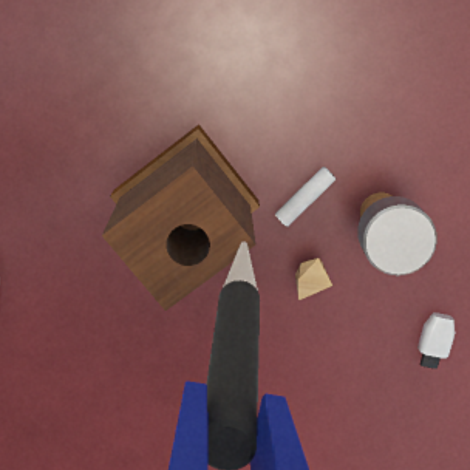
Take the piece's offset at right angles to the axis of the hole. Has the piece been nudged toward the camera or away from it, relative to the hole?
Toward it
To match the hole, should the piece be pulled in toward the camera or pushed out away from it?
Pushed out
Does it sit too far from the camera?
No.
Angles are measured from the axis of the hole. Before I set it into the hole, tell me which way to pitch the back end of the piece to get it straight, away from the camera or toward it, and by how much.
Toward the camera by 2°
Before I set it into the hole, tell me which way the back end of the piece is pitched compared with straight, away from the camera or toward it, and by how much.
Away from the camera by 2°
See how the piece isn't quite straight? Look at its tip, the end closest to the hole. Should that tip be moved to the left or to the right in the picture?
Left
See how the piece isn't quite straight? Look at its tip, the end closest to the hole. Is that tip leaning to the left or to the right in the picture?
Right
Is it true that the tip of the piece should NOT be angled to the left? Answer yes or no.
no
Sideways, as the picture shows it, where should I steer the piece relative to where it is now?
Further left
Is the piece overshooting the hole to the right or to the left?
right
